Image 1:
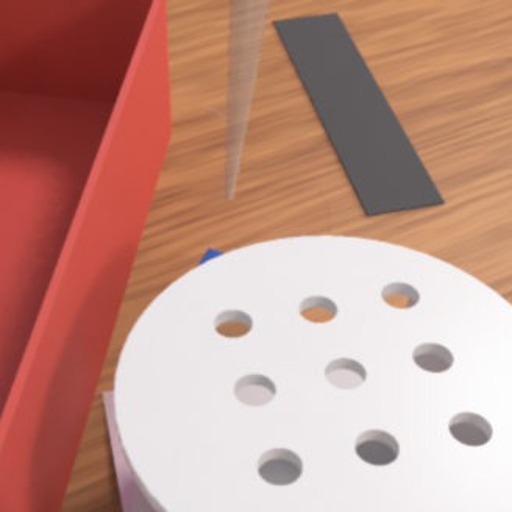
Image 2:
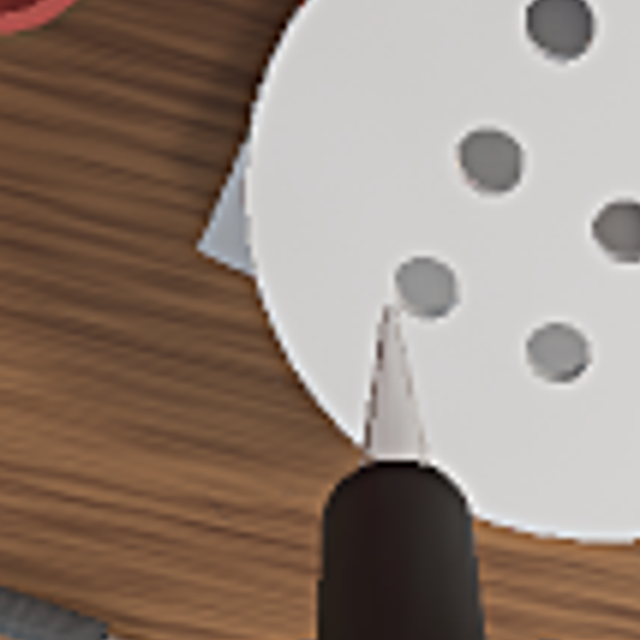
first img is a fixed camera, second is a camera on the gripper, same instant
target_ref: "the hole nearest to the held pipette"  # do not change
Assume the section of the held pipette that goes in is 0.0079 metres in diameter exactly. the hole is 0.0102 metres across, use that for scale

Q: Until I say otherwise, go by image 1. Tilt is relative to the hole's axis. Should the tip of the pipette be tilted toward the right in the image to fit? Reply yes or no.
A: yes

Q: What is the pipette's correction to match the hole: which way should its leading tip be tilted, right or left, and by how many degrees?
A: Right, 5 degrees

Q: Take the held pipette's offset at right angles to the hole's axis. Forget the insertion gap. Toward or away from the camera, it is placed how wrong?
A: Too much toward the camera

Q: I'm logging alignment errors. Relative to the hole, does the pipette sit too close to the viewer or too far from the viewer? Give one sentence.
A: It sits too close to the viewer.

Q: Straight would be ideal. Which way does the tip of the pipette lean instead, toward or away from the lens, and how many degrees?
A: Toward the lens, 5°

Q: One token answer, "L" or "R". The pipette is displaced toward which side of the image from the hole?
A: L
